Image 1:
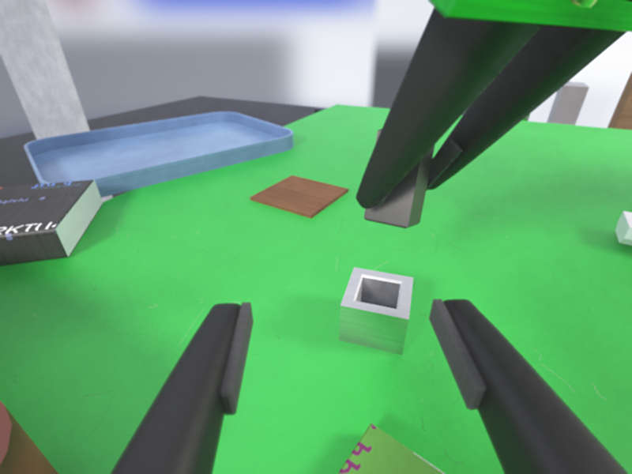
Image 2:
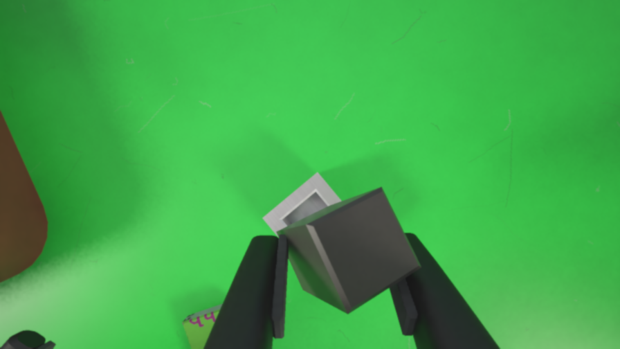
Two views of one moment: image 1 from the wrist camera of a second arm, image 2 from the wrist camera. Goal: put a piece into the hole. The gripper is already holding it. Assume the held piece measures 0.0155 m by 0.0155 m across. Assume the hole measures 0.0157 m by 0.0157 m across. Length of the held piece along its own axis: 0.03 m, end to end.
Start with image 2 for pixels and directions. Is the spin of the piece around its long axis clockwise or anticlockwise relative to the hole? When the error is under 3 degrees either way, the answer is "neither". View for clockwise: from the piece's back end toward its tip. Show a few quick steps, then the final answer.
Across its tip, its midline runs from [303, 221] to [327, 271]
Matched to the hole, that would run from [298, 225] to [332, 267]
So it's rolled about 15° clockwise
Answer: clockwise
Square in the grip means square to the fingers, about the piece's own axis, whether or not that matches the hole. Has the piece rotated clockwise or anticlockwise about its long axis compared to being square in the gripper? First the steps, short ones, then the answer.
Across its tip, its midline runs from [303, 221] to [327, 271]
Square in the fingers, that would run from [314, 218] to [316, 274]
So it's rolled about 25° anticlockwise
Answer: anticlockwise
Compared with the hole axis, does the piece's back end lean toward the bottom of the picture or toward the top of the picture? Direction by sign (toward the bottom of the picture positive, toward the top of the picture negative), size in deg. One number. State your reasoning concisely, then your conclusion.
Tip at [315, 246]
30 mm back along its center line: [366, 246]
If it were straight, that would be at [315, 286]
The difference has a component of 36.5 px toward the top of the picture
At about 6.16 px/mm, that's 36.5 / 6.16 = 5.9 mm
Its back end leans asin(5.9 / 30) = 11° that way, so its tip points toward the bottom of the picture
Answer: -11
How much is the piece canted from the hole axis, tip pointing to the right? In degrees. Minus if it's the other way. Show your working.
Tip at [315, 246]
30 mm back along its center line: [366, 246]
If it were straight, that would be at [315, 286]
The difference has a component of 52.3 px to the right
At about 6.14 px/mm, that's 52.3 / 6.14 = 8.5 mm
Its back end leans asin(8.5 / 30) = 16° that way, so its tip points to the left
Answer: -16
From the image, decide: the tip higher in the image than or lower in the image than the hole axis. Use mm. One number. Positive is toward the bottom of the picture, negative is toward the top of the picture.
1.6
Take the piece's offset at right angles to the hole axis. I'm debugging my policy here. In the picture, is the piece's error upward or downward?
Downward
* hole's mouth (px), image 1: [378, 290]
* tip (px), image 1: [392, 222]
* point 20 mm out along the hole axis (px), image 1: [383, 249]
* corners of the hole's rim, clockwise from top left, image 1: [363, 275], [400, 282], [396, 307], [355, 299]
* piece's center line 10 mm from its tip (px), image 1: [397, 194]
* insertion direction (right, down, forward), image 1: [0.00, 0.85, 0.52]
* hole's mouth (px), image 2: [312, 222]
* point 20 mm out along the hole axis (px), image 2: [312, 232]
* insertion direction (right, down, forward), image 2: [0.02, 0.01, 1.00]
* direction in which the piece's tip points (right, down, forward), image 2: [-0.27, 0.21, 0.94]
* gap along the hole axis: 31.6 mm
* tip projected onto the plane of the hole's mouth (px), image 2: [315, 227]
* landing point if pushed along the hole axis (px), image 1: [383, 292]
